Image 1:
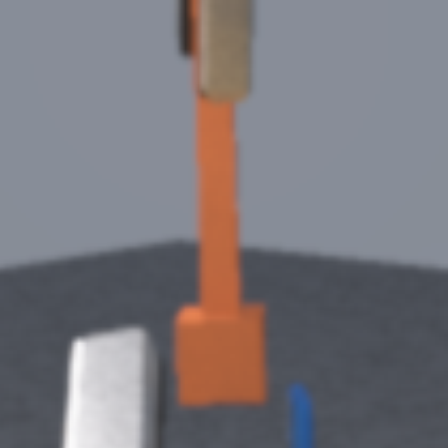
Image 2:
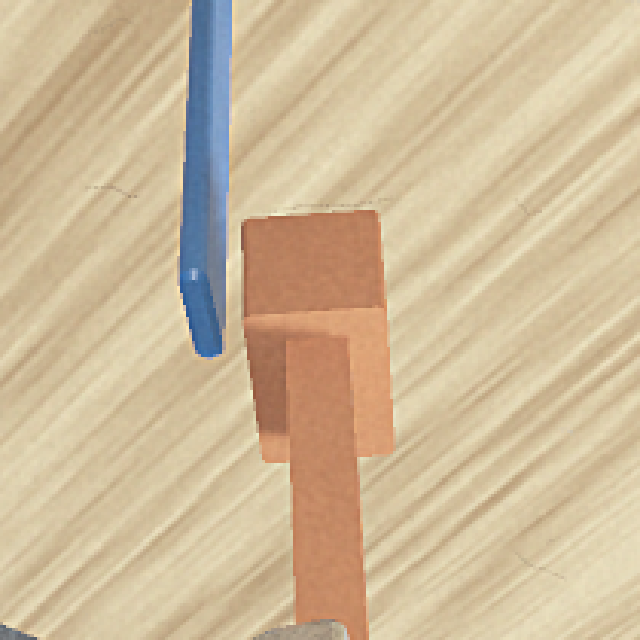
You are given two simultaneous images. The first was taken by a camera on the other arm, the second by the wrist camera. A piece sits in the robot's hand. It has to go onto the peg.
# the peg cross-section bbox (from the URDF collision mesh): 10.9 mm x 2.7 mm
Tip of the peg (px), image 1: (299, 392)
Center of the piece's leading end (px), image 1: (224, 392)
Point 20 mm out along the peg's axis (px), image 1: (296, 248)
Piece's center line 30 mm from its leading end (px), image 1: (217, 172)
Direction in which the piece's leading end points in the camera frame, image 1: [0.03, 1.00, -0.08]
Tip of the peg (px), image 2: (201, 320)
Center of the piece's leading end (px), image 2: (317, 290)
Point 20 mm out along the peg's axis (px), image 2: (195, 497)
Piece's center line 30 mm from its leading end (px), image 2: (331, 589)
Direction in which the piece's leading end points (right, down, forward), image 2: [-0.07, -0.74, 0.67]
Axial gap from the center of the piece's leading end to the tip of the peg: 0.10 cm
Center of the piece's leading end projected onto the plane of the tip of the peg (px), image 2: (317, 282)
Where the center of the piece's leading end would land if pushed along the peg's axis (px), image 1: (224, 399)
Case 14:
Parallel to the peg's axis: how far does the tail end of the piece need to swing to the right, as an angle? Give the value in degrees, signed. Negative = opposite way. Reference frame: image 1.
+1
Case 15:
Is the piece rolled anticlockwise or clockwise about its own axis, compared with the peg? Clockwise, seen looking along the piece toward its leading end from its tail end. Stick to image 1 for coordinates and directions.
Clockwise
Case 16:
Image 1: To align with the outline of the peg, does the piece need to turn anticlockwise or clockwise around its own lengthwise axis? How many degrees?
Anticlockwise, 3 deg
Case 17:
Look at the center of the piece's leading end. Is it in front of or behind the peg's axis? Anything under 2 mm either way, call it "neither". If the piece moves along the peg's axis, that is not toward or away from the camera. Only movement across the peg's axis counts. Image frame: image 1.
In front
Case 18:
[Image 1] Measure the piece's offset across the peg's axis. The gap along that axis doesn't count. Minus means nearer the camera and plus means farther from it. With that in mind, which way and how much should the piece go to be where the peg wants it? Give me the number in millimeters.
+3.7 mm
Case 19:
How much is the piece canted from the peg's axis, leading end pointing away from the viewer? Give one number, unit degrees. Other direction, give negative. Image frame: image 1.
-5
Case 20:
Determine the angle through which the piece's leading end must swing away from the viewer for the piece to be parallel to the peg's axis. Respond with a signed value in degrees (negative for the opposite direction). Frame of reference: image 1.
+5
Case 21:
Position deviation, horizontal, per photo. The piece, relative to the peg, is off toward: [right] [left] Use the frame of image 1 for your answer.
Left
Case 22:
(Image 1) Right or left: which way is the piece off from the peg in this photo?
It's off to the left.
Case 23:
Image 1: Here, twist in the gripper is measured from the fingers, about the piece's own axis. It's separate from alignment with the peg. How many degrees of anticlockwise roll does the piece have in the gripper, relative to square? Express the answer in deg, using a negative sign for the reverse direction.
-10
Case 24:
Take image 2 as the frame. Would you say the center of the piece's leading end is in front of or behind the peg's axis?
In front
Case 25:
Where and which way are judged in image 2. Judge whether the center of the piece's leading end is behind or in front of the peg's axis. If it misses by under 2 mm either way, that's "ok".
In front
